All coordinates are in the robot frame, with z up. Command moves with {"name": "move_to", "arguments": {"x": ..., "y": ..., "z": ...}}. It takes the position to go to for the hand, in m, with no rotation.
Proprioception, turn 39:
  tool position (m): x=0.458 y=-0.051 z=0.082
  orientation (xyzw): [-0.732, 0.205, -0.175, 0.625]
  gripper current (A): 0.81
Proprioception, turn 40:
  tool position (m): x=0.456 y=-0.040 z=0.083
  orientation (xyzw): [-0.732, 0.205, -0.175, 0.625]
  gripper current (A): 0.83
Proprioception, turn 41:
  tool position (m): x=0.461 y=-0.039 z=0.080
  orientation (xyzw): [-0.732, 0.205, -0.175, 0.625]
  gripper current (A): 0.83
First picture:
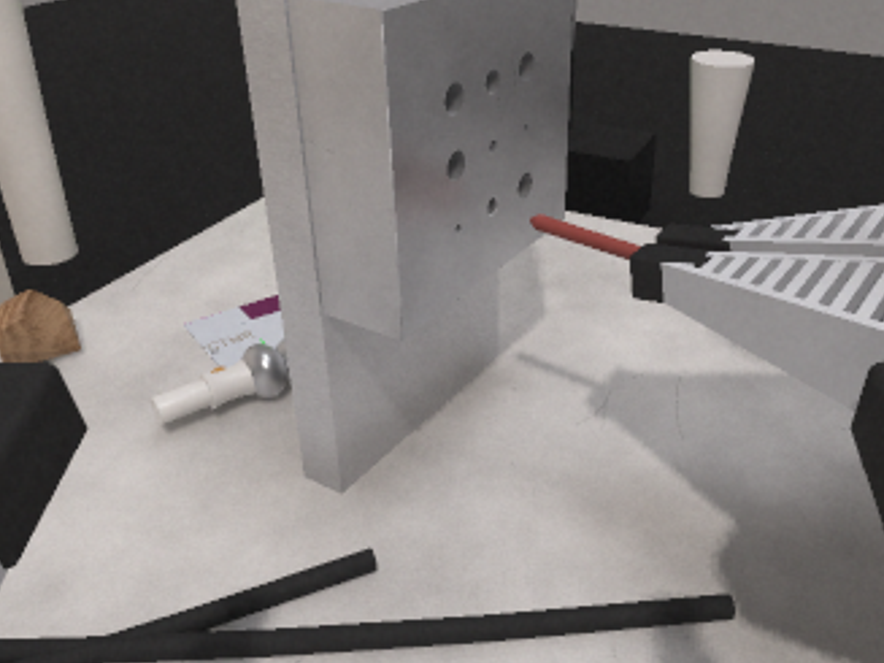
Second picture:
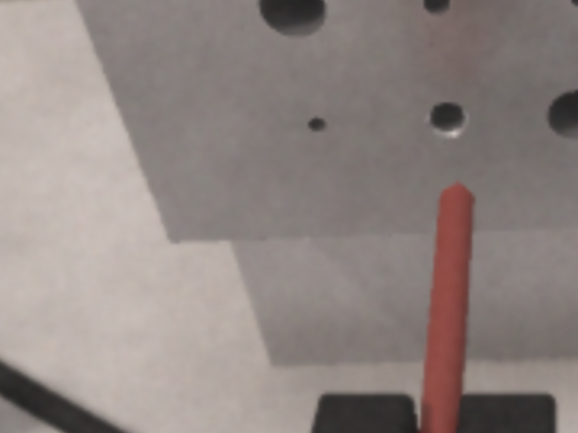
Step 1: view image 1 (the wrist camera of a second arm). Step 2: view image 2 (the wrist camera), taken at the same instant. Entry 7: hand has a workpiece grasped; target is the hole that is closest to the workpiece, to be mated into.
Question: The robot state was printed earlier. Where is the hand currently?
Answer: x=0.461 y=-0.039 z=0.080

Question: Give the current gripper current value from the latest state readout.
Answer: 0.83 A
